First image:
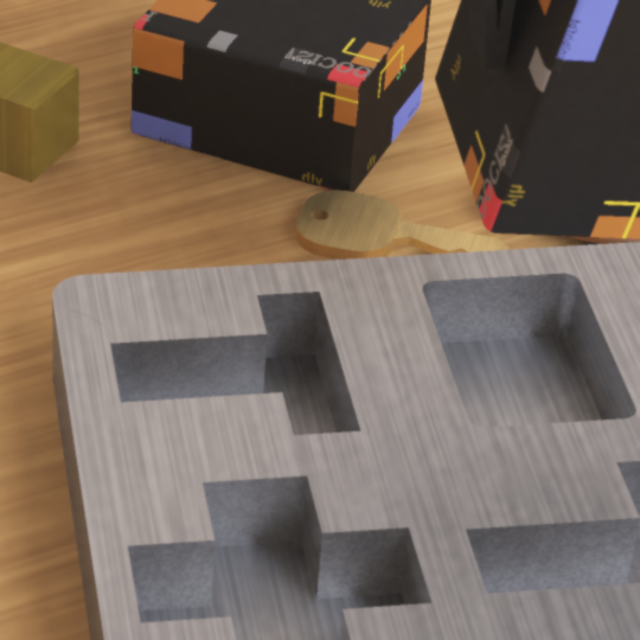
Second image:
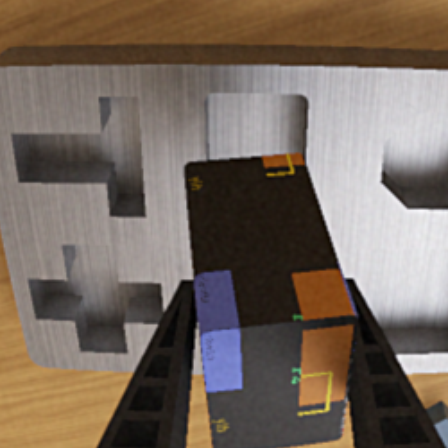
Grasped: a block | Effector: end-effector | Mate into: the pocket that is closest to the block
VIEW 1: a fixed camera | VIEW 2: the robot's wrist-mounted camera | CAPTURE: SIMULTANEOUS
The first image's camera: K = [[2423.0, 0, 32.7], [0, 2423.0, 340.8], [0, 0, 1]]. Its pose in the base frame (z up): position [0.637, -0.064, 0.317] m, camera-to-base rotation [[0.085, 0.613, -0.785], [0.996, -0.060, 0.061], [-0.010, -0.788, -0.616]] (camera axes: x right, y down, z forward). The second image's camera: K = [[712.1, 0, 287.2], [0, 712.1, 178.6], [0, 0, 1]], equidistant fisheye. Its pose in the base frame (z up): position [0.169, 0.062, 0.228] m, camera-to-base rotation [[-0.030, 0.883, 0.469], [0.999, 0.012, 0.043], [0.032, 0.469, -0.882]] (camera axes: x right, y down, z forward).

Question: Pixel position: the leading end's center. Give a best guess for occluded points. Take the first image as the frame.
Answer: (536,154)
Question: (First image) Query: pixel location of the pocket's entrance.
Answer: (525,347)
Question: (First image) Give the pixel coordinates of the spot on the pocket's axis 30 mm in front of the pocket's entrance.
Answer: (544,222)
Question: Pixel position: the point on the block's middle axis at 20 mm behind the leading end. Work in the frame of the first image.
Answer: (568,71)
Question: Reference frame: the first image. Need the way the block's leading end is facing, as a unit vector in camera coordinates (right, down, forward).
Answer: [-0.14, 0.70, 0.70]
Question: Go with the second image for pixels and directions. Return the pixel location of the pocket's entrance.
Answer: (256,160)
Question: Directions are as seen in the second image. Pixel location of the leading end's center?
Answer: (245,225)
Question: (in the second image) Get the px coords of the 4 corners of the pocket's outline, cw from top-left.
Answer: (204,92), (309,94), (303,222), (207,221)
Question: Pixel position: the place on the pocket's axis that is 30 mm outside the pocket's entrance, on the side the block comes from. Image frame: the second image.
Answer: (255,207)
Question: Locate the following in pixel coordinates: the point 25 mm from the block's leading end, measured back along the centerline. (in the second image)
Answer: (258,291)
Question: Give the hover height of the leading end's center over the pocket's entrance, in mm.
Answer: 43.9
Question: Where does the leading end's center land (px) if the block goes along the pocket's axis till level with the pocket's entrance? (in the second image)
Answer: (248,153)
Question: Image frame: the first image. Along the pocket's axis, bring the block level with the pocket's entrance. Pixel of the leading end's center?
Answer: (510,340)
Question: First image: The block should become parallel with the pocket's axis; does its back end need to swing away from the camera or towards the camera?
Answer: Away
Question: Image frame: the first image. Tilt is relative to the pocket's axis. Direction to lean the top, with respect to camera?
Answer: Away from the camera.
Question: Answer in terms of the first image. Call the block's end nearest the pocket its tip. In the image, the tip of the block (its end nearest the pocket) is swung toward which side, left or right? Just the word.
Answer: left
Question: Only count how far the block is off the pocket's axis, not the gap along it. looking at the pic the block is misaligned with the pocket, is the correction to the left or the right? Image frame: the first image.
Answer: to the right
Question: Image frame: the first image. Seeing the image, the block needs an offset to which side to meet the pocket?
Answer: The right
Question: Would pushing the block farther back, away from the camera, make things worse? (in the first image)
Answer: Yes
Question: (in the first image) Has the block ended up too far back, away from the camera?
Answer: Yes
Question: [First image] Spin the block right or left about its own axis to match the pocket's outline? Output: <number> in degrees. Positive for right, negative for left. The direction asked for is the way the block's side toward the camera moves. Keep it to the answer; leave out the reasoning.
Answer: -1
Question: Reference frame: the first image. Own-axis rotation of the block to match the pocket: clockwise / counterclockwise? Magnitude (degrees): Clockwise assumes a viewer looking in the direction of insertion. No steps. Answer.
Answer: 1° clockwise
